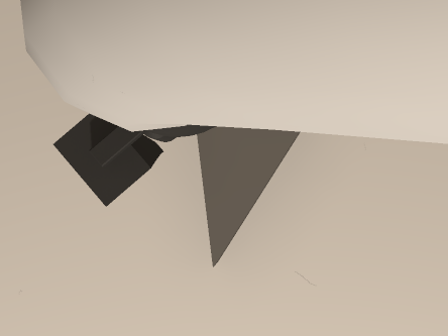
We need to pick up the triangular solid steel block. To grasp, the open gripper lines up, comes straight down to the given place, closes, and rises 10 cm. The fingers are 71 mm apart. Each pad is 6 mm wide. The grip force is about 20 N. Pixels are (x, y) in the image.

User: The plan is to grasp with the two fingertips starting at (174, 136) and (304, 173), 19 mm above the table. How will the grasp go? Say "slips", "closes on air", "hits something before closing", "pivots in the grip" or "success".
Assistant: success
